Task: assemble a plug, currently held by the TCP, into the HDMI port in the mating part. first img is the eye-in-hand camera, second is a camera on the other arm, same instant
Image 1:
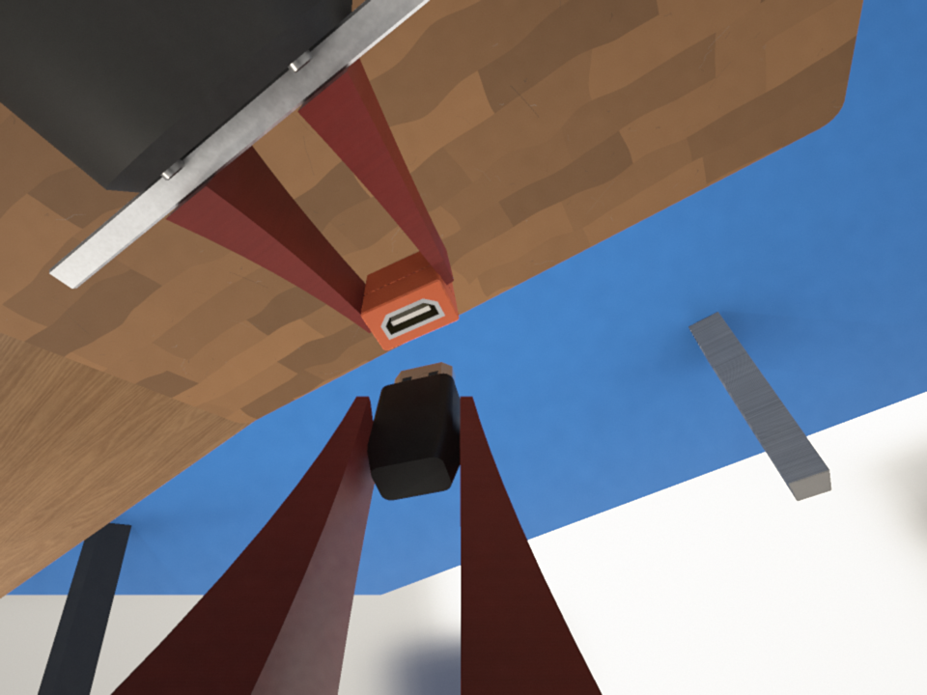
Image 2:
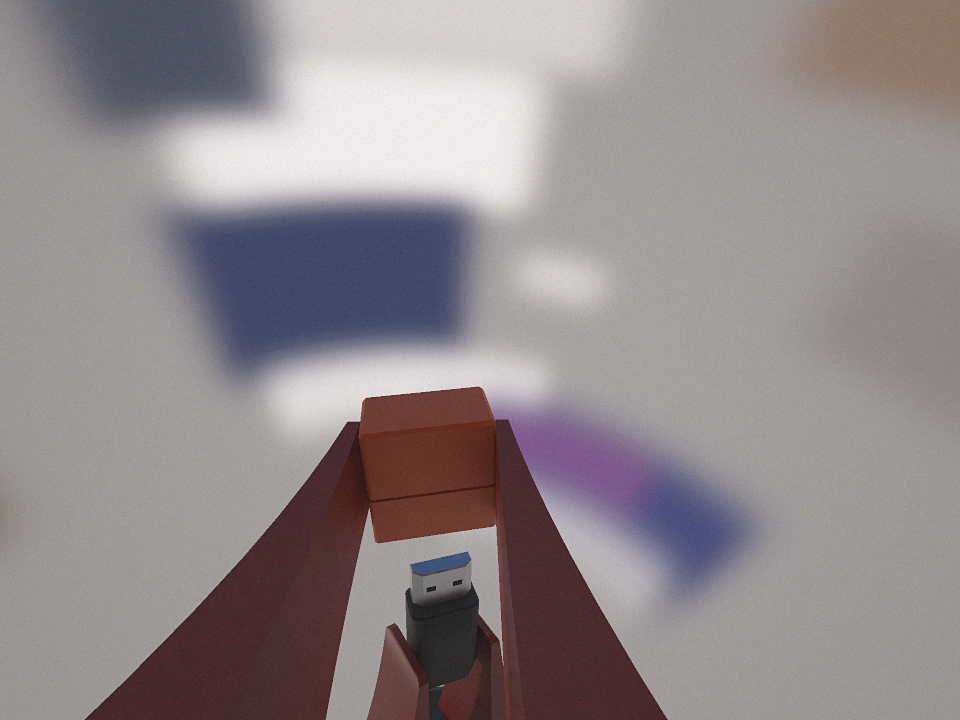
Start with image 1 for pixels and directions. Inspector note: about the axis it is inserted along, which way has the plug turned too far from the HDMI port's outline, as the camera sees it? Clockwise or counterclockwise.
clockwise

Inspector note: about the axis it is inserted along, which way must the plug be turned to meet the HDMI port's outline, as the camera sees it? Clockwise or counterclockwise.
counterclockwise

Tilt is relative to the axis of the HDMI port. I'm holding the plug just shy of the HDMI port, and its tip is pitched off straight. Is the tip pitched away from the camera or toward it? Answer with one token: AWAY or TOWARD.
AWAY

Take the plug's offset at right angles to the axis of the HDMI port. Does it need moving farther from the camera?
No.

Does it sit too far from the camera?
Yes.

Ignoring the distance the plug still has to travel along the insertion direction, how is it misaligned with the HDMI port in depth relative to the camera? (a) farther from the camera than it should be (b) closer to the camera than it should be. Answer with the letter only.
a

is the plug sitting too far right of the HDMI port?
yes

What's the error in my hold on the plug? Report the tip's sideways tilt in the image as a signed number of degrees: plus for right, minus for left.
6°
